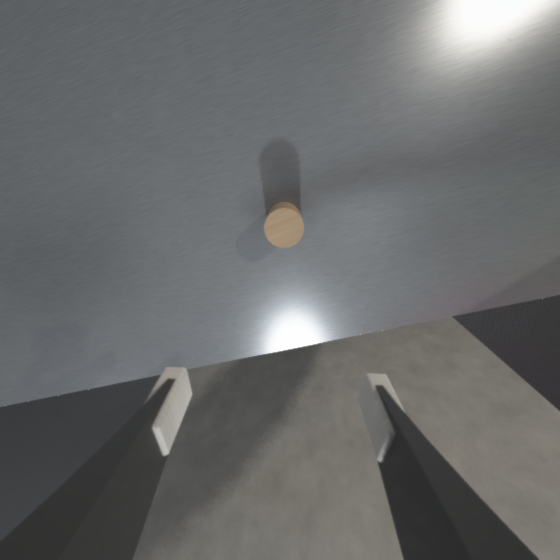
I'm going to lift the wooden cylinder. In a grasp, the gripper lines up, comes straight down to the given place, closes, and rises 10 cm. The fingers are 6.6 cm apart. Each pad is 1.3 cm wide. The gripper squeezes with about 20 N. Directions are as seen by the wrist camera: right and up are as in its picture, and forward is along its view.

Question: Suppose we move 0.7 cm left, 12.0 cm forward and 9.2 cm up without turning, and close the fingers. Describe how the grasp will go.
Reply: It's held firmly, and lifts cleanly.

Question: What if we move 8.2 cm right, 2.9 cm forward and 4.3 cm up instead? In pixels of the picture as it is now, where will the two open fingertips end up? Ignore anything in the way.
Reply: (370, 273) and (496, 277)

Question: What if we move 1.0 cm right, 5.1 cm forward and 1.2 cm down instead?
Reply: (240, 363) and (346, 366)

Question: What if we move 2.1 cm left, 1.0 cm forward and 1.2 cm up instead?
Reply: (150, 343) and (303, 348)

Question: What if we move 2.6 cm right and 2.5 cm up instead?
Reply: (256, 317) and (427, 323)

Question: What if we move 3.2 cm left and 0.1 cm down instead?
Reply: (107, 384) and (277, 390)

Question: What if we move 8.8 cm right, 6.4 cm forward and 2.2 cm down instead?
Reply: (359, 370) and (456, 373)

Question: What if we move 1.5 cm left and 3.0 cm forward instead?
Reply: (185, 354) and (311, 359)
